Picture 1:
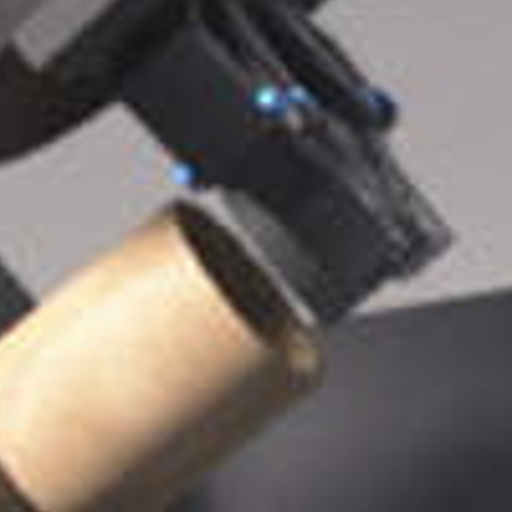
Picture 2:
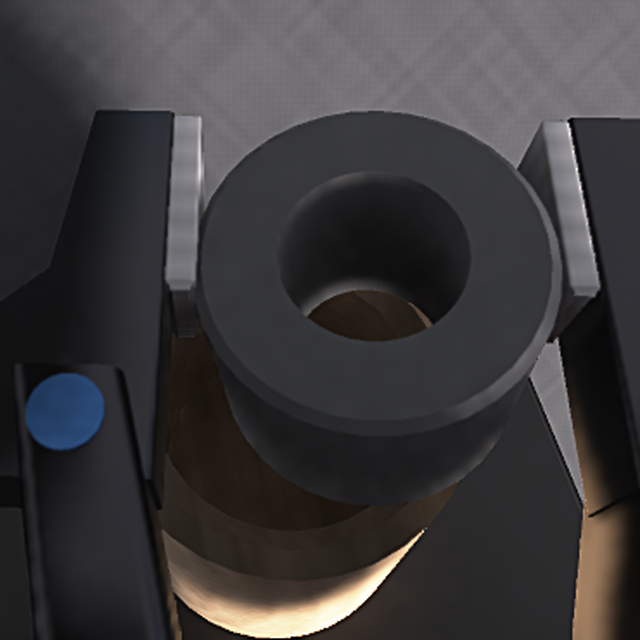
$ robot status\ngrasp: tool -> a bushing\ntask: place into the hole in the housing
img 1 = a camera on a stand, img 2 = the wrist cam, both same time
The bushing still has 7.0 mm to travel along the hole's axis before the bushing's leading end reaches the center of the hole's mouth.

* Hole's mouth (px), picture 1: (249, 289)
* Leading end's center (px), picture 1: (275, 260)
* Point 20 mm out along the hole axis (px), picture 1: (356, 201)
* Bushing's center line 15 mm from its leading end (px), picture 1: (358, 193)
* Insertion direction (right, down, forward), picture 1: [-0.75, 0.62, 0.22]
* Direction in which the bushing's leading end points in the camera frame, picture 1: [-0.77, 0.63, 0.11]
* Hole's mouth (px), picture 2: (288, 385)
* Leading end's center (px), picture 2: (367, 357)
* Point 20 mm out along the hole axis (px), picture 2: (304, 285)
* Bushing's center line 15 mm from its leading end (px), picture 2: (371, 278)
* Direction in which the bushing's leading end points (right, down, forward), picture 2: [0.10, 0.50, 0.86]
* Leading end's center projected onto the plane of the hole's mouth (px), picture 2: (357, 387)
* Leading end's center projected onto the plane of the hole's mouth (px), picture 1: (237, 291)
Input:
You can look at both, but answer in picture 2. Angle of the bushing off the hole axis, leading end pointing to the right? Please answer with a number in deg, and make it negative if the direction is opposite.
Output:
6
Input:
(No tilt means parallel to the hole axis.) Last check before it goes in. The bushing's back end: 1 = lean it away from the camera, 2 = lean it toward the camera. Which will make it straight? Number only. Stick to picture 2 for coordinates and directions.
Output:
1
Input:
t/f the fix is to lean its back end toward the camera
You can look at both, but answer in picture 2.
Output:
false
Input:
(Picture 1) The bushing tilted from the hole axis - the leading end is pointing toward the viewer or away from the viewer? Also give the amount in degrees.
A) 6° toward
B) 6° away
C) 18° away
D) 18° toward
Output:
A
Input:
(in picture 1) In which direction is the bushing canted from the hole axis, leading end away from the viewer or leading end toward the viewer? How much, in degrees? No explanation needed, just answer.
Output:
Toward, 6°
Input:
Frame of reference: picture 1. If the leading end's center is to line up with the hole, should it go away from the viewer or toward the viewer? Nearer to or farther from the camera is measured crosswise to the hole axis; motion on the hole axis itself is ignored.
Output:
Away
